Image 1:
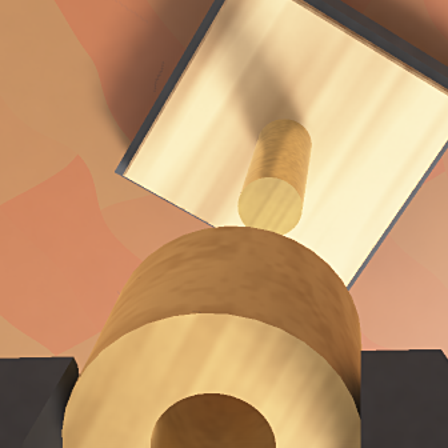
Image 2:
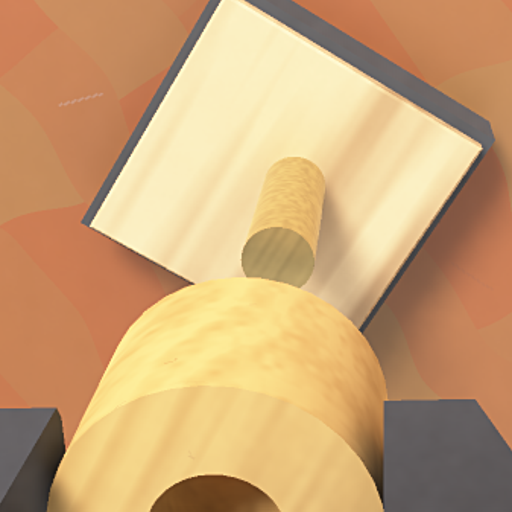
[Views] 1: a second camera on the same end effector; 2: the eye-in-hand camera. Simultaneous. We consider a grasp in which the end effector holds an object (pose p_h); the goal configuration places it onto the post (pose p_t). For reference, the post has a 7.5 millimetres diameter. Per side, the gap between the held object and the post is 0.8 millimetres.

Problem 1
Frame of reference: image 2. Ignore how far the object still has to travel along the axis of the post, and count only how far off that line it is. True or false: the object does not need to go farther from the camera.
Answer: False
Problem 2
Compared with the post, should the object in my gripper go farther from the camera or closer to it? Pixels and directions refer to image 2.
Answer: It should go farther from the camera.
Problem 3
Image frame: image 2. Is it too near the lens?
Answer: Yes
